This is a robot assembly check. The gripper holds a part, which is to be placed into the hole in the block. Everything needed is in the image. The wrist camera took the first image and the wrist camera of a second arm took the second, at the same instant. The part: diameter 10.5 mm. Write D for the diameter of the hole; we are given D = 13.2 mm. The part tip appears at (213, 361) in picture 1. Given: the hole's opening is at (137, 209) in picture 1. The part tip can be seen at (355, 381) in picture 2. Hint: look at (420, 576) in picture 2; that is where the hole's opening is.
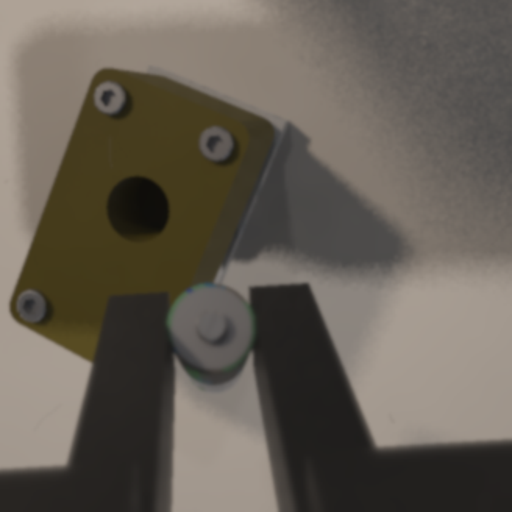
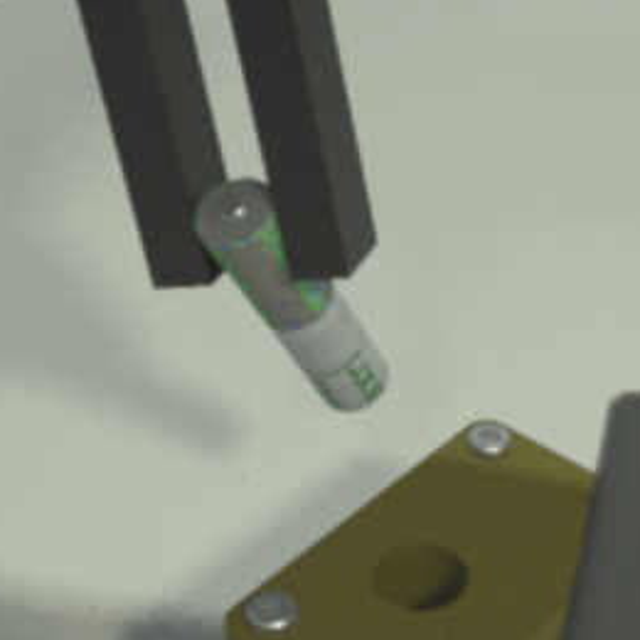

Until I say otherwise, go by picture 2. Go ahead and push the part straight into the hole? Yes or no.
No. Tilt the part's back end 19° right and 21° to the far side, pivoting on its tip. Move the part 9.3 mm right and 29.0 mm to the near side. Then guide it straight in.
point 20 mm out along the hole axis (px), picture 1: (98, 225)
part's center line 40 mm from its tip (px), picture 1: (211, 331)
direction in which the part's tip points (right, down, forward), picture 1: [0.05, 0.39, 0.92]
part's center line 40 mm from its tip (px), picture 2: (247, 228)
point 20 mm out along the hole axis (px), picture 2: (423, 466)
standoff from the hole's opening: 10.7 mm
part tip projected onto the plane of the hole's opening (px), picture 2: (355, 438)
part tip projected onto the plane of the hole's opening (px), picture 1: (226, 342)
